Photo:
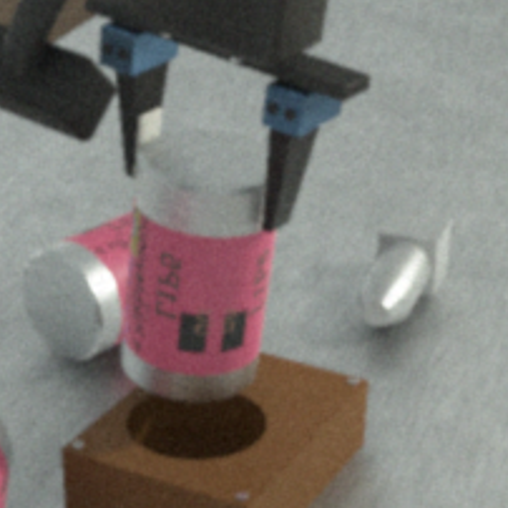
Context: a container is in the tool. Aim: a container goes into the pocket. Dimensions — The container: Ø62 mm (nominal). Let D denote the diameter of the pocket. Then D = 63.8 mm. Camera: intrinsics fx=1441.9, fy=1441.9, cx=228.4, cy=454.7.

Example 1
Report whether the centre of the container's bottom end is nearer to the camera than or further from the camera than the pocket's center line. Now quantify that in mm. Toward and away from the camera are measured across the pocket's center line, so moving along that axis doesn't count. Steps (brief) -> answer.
Lower end at [188, 366], pocket at [196, 421]
Gap along the axis ≈ 14.9 mm
Pushed straight in, it lands at [188, 394]
Its miss has a component of 26.9 px further from the camera
Scale that way ≈ 1.12 px/mm
Offset = 26.9 / 1.12 = 24.0 mm
Final answer: 24.0 mm further
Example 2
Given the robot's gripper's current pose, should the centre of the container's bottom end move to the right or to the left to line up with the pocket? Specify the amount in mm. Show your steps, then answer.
Lower end at [188, 366], pocket at [196, 421]
Gap along the axis ≈ 14.9 mm
Pushed straight in, it lands at [188, 394]
Its miss has a component of 7.6 px to the left
Scale that way ≈ 2.19 px/mm
Offset = 7.6 / 2.19 = 3.5 mm
Final answer: 3.5 mm right
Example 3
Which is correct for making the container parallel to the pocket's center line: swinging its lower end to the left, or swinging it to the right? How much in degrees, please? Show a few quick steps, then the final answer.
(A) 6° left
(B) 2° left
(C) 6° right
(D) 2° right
Lower end at [188, 366]
50 mm back along its center line: [199, 271]
If it were straight, that would be at [187, 267]
The difference has a component of 11.5 px to the right
At about 2.27 px/mm, that's 11.5 / 2.27 = 5.1 mm
Its back end leans asin(5.1 / 50) = 6° that way, so its lower end points to the left
Final answer: C
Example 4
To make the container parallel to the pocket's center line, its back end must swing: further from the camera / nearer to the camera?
Further
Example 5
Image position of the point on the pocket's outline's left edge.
[126, 422]
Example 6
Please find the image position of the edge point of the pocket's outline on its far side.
[196, 386]
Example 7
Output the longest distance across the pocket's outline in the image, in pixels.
141
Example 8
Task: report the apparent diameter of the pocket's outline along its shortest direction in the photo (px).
73
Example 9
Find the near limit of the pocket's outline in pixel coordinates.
[197, 459]
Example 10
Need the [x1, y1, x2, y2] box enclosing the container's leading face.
[125, 333, 250, 402]
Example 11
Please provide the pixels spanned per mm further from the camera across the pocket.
1.2
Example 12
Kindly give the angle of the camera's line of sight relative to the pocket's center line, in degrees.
59
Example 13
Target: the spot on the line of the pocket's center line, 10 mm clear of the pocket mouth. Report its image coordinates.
[196, 402]
